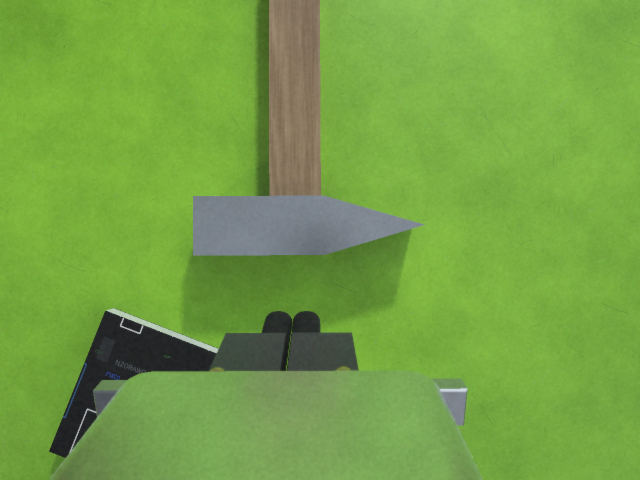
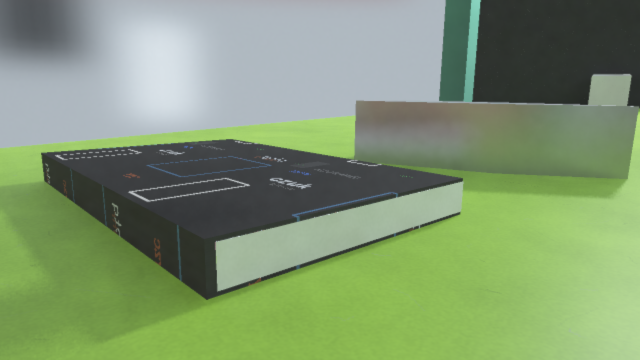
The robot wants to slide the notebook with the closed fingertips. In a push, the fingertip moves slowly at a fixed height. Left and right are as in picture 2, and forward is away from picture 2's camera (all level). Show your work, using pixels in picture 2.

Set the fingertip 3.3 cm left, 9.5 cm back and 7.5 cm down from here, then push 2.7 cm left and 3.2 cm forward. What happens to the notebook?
Center of mass: (225, 179)
Path: (430, 242) to (301, 200)
Looking along the push, its line passes 0.1 cm right of the center of mass.
That leaves almost no lever to turn it.
Answer: It slides along with almost no turn.
